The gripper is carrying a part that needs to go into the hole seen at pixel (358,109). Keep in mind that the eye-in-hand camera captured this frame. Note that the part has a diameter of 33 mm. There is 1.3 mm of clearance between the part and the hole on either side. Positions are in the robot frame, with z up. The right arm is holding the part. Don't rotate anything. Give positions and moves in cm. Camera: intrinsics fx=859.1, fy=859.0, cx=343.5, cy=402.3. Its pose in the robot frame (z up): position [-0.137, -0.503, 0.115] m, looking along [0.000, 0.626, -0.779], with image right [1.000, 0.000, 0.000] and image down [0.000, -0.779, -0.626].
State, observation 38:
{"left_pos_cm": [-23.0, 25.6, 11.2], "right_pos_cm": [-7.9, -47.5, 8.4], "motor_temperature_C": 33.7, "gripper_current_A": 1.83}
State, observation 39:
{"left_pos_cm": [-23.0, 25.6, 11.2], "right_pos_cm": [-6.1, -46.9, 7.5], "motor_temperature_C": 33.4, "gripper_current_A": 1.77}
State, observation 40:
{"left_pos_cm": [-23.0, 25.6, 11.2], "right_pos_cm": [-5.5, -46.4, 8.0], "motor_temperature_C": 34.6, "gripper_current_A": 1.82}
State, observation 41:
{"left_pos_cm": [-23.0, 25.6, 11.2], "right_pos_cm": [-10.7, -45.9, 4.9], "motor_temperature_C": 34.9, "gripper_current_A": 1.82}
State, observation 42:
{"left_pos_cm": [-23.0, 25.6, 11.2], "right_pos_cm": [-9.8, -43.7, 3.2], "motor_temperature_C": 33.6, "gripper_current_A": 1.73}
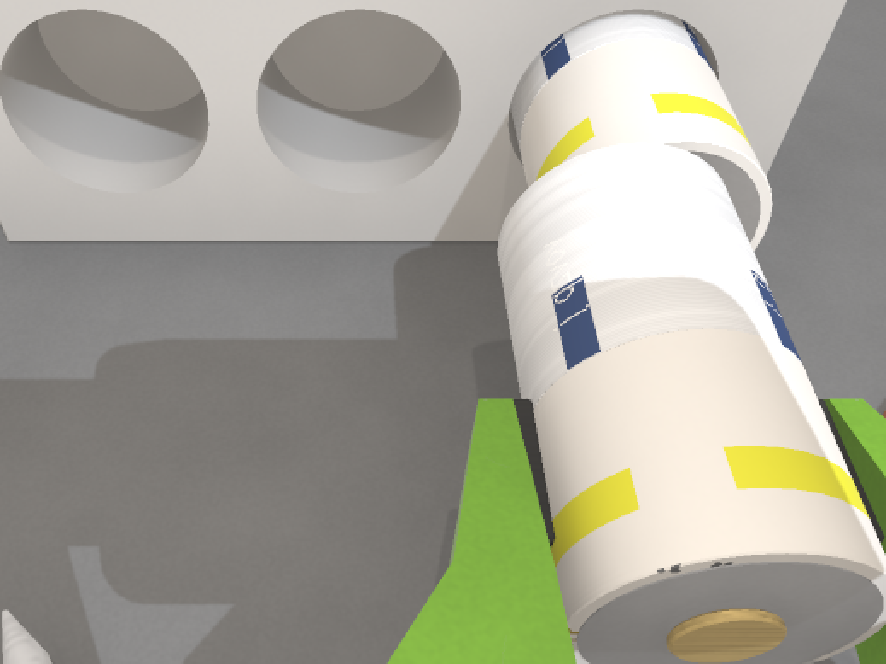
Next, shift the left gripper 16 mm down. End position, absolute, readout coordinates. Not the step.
[-23.0, 25.6, 9.6]
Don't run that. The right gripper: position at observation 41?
[-10.7, -45.9, 4.9]
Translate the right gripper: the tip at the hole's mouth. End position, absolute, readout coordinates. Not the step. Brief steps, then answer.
Now at [-9.8, -43.7, 3.2]
Move by [-3.7, 3.5, -0.1]
x: -9.8 - 3.7 = -13.5
y: -43.7 + 3.5 = -40.2
z: 3.2 - 0.1 = 3.1
Answer: [-13.5, -40.2, 3.1]
